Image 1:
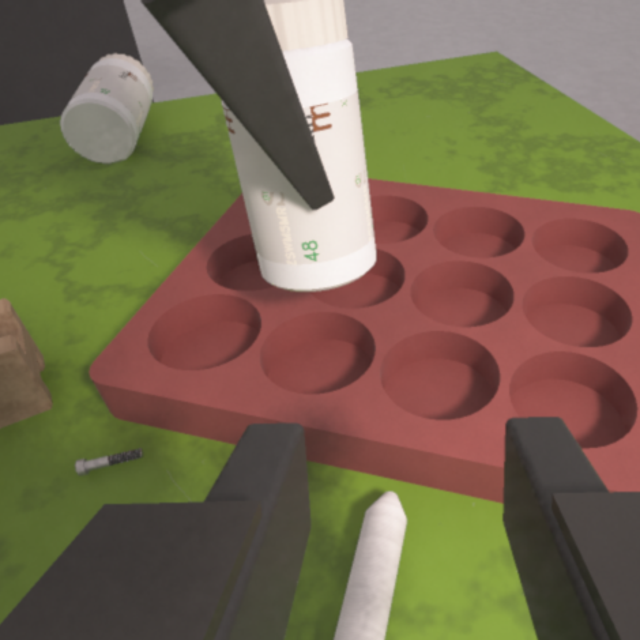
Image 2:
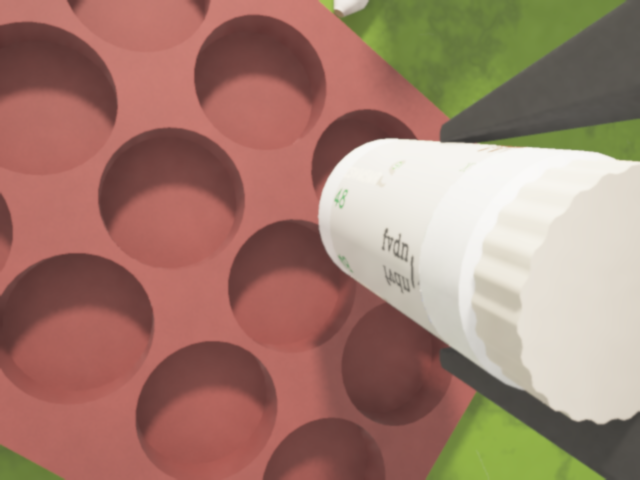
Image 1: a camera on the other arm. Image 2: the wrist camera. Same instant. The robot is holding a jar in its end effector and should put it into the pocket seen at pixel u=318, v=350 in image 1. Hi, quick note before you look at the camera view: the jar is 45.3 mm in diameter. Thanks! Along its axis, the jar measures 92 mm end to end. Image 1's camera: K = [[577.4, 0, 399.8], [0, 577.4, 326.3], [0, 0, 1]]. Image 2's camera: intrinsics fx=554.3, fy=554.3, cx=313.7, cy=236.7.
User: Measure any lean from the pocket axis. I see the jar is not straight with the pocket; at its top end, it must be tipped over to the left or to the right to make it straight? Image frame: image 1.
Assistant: It must be tipped to the right.

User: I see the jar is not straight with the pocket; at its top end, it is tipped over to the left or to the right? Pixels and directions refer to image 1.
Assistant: It is tipped to the left.

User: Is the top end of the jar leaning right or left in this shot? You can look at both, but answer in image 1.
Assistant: Left.

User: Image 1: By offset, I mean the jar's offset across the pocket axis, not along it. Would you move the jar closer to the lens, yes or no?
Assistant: Yes

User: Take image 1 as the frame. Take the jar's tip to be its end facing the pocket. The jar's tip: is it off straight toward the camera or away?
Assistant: Toward, by 12°.

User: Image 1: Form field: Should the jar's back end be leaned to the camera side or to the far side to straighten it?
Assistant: The back end should be leaned 12° to the camera side.

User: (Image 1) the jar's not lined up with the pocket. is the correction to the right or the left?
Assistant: to the left

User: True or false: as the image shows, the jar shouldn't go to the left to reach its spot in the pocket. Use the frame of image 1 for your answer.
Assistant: False

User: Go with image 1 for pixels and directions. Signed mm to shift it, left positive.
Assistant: 5.3 mm
